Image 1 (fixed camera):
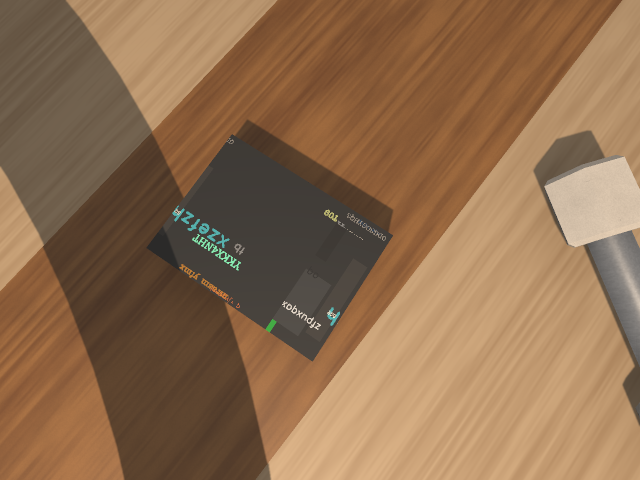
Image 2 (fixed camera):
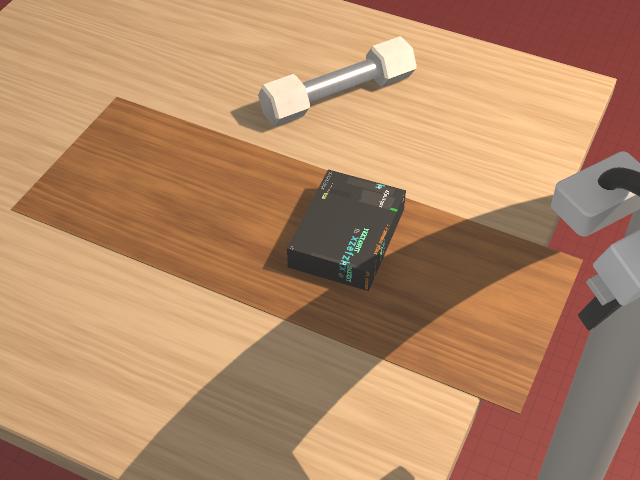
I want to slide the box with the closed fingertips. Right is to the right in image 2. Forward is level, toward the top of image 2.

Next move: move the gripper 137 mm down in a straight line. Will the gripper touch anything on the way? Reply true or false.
false
